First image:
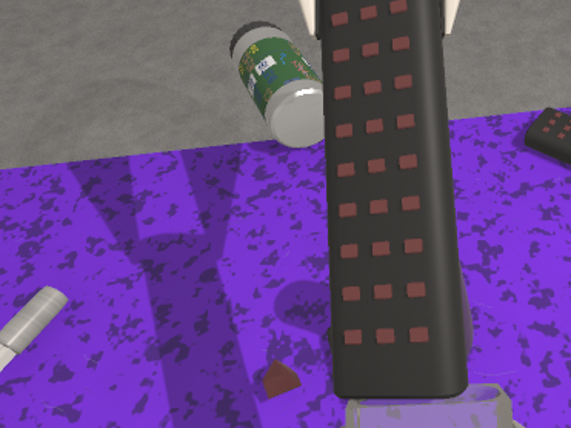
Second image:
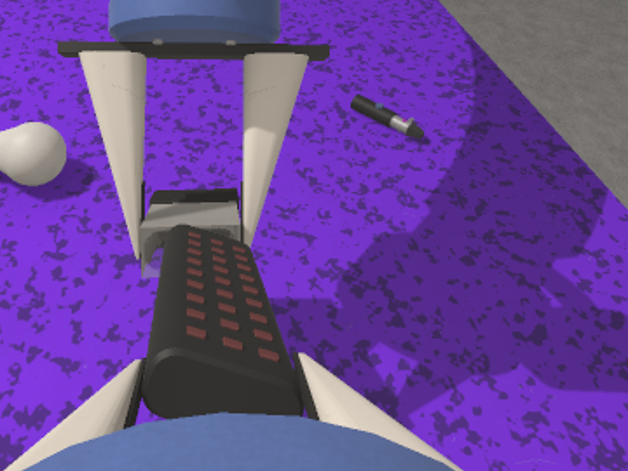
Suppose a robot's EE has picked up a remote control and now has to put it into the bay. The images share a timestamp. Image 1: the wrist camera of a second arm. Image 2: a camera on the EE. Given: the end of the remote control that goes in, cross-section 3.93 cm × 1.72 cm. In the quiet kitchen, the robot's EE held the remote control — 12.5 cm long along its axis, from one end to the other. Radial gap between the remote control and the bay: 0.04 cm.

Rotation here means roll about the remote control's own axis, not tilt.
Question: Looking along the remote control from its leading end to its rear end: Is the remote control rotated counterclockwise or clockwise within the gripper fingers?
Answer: counterclockwise
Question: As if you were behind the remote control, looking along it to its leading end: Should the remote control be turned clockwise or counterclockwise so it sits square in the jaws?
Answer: counterclockwise
